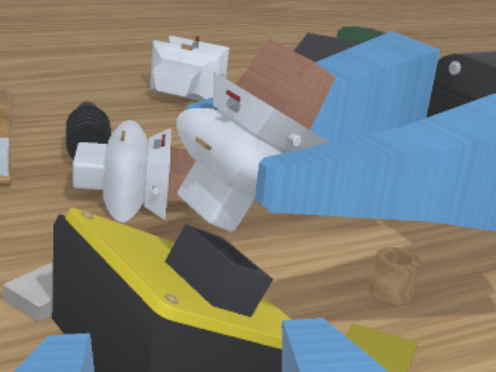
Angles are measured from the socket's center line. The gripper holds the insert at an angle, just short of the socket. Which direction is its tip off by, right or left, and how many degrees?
Left, 2 degrees
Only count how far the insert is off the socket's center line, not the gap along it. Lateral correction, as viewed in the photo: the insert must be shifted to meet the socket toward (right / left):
Right
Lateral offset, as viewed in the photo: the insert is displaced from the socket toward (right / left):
Left
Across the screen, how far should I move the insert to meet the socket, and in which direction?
12.0 mm to the right
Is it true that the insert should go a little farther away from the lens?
No
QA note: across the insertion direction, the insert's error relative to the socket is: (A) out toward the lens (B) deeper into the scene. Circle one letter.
B
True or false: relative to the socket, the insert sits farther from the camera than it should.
True
